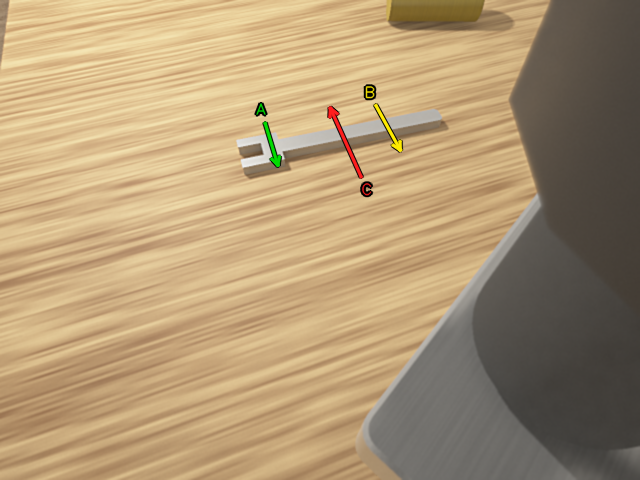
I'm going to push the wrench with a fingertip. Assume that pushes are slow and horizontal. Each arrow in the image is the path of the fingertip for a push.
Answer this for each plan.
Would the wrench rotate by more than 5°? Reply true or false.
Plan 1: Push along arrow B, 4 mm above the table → true
